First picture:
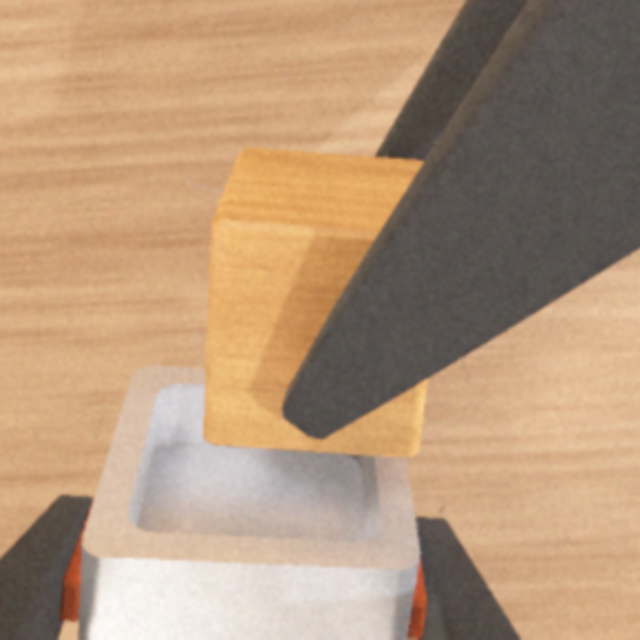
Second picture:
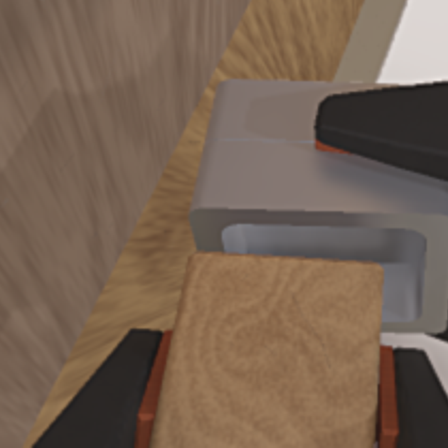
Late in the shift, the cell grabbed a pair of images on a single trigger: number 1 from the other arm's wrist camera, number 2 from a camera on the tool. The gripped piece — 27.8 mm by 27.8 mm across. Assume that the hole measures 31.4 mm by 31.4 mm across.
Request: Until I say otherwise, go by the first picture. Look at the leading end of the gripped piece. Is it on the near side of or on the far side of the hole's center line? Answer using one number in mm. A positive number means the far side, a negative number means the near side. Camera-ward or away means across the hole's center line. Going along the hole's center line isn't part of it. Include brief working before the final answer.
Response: The first picture: leading end at (316, 393), hole at (261, 454)
The second picture: leading end at (287, 296), hole at (327, 276)
Let g be the gap along the axis, d the offset away from the first picture's camera, and s the offset to the right in the first picture
s ≈ 6.6 mm
In the first picture it looks 8.5 mm out along the axis: 0.8 g + 0.6 d - 0.02 s = 8.5
In the second picture it looks -5.7 mm across the axis (right is positive): -1.0 d - 0.03 s = -5.7
Solving: g = 6.7 mm, d = 5.5 mm
Answer: 5.5

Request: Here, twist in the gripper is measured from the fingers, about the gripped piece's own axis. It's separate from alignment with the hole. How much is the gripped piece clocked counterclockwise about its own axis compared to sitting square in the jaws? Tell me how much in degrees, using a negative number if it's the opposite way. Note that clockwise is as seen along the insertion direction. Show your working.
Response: Across its leading end, its midline runs from (222, 386) to (409, 399)
Square in the fingers, that would run from (223, 383) to (409, 402)
So it's rolled about 3° counterclockwise
Answer: 3

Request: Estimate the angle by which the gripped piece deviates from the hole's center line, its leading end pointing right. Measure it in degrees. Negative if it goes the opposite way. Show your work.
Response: Leading end at (316, 393)
30 mm back along its center line: (332, 194)
If it were straight, that would be at (340, 195)
The difference has a component of 8.5 px left
At about 7.57 px/mm, that's 8.5 / 7.57 = 1.1 mm
Its rear end leans asin(1.1 / 30) = 2° that way, so its leading end points right
Answer: 2

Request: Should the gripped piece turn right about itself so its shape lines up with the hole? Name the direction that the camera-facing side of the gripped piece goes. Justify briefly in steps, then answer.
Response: Across its leading end, its midline runs from (222, 386) to (409, 399)
Matched to the hole, that would run from (221, 390) to (408, 396)
So it's rolled about 4° left
Answer: Yes

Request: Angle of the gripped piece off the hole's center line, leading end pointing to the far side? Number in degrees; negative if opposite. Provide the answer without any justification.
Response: 0
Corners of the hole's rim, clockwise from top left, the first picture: (160, 381), (368, 394), (383, 542), (122, 531)
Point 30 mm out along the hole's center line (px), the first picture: (282, 254)
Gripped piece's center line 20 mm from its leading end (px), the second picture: (269, 440)
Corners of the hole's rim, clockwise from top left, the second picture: (218, 223), (427, 229), (421, 322), (240, 318)
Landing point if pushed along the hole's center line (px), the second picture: (293, 254)
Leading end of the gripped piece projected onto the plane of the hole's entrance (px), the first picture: (311, 434)
